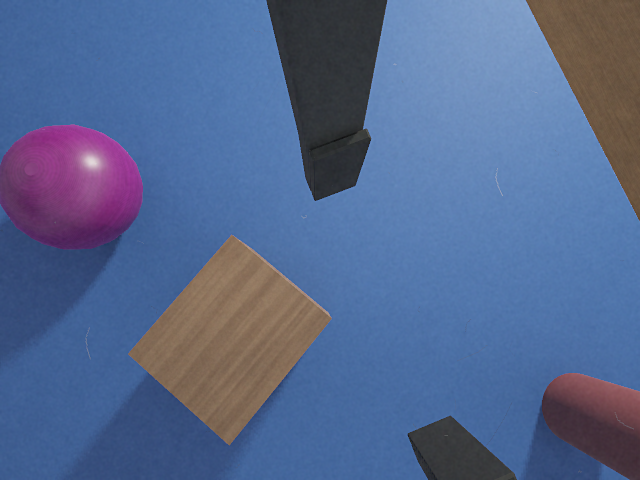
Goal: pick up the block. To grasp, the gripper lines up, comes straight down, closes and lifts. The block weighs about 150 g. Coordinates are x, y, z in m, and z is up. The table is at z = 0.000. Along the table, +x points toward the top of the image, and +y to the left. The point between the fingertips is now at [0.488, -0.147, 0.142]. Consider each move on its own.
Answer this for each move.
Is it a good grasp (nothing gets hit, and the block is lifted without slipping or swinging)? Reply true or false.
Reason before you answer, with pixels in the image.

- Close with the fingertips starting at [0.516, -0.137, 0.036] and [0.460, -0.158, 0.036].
Open fingertips: [326, 245] and [370, 355]
Their height above the table: 0.036 m
Way in: clear.
Between the pads: nothing. They close 0.006 m to the side of it.
Answer: false

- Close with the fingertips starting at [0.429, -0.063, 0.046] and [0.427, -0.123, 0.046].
Open fingertips: [170, 428] and [299, 432]
Their height above the table: 0.046 m
Way in: clear.
The fingers overlap it by 0.014 m from their tips.
They meet a corner or a slope.
That's too steep for friction to hold.
Answer: false
